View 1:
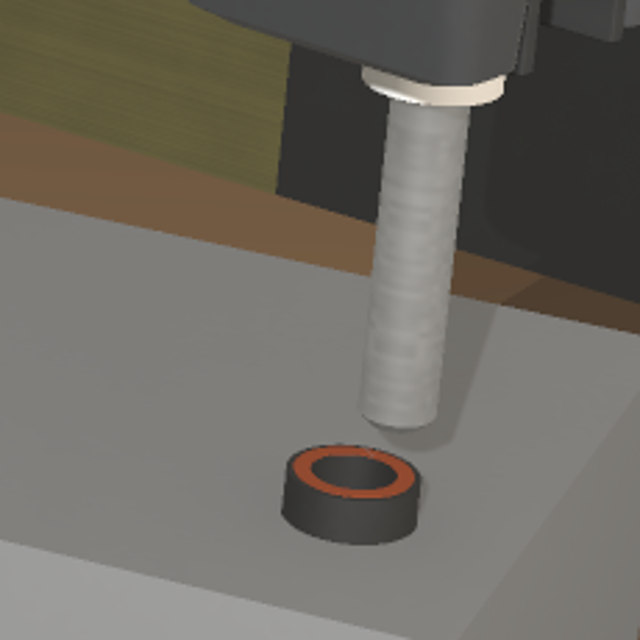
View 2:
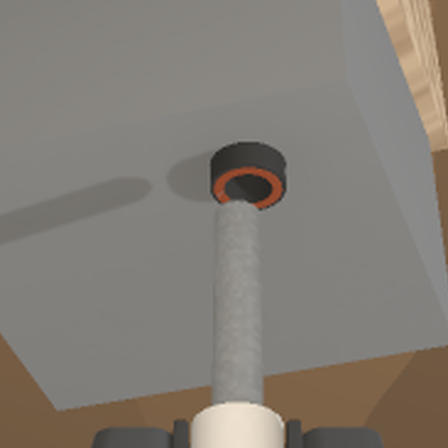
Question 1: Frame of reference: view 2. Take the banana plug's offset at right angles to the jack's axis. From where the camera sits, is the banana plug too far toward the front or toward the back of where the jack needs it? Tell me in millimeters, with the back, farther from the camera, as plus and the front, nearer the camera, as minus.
-1.6 mm
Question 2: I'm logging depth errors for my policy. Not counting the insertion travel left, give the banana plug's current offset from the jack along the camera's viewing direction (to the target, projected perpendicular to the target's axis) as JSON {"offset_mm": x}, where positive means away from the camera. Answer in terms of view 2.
{"offset_mm": -1.6}
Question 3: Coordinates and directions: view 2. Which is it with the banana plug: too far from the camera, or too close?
Too close to the camera, 1.6 mm.
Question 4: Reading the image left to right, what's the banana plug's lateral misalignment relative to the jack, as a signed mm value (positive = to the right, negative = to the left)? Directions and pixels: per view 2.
-1.0 mm
